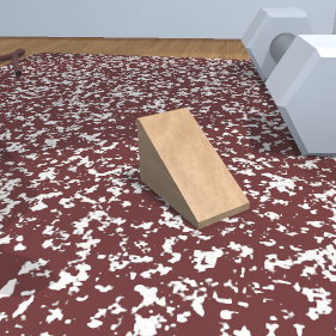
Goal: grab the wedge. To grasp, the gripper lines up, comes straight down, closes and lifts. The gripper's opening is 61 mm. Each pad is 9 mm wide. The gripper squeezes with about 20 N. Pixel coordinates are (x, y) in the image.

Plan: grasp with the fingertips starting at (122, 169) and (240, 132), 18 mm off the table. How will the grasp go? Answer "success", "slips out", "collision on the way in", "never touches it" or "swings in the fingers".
success
